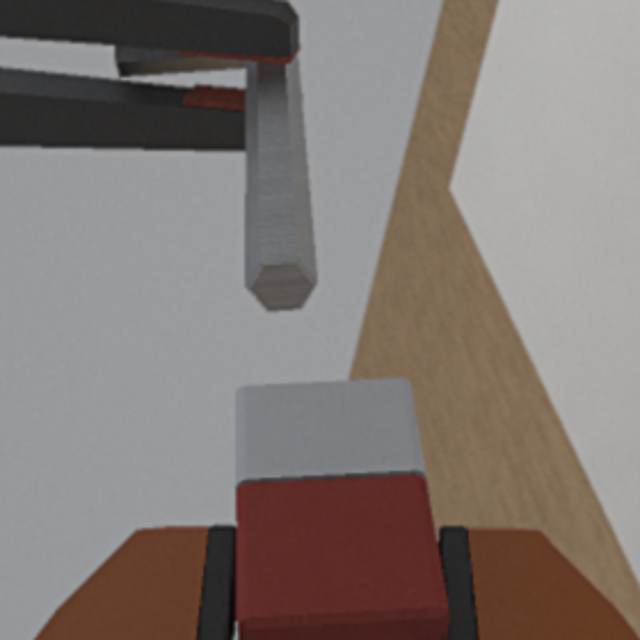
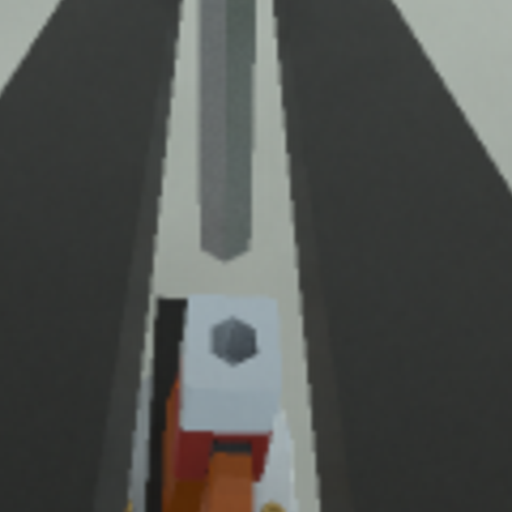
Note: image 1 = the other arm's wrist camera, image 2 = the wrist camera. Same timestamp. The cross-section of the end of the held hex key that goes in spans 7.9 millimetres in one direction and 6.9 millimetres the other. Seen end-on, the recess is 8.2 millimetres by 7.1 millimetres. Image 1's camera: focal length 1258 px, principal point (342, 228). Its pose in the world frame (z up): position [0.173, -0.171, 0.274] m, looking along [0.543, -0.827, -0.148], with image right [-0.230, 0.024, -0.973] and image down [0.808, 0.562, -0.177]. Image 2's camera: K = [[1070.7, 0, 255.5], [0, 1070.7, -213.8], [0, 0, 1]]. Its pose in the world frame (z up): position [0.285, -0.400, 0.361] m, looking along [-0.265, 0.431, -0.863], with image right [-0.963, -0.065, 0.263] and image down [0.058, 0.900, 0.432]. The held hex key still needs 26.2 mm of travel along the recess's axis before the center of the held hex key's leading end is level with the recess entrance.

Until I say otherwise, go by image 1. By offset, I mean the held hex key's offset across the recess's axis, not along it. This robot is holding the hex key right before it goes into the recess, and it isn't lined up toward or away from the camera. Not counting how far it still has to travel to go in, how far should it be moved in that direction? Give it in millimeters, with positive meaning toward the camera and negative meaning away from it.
+3.9 mm

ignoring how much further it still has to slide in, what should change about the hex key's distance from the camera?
make it closer

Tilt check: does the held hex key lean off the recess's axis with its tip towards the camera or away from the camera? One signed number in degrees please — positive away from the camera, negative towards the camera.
-6

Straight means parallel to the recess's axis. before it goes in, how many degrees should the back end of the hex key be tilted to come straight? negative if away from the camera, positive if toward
+6°

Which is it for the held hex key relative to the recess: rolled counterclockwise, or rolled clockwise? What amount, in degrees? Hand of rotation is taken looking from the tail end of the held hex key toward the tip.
clockwise, 3 deg

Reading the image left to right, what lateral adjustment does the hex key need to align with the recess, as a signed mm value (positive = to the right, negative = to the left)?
+3.1 mm
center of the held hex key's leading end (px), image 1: (281, 287)
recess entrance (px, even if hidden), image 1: (323, 439)
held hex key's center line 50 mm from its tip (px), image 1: (273, 89)
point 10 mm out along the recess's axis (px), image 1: (317, 362)
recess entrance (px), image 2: (233, 340)
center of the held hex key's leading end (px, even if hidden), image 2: (225, 240)
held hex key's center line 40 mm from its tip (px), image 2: (227, 12)
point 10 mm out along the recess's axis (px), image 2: (241, 298)
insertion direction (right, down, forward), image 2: [-0.12, 0.87, 0.47]
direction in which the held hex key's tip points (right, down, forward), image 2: [-0.02, 0.88, 0.47]
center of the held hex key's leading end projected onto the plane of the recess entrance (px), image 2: (207, 358)
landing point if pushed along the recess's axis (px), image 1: (291, 471)
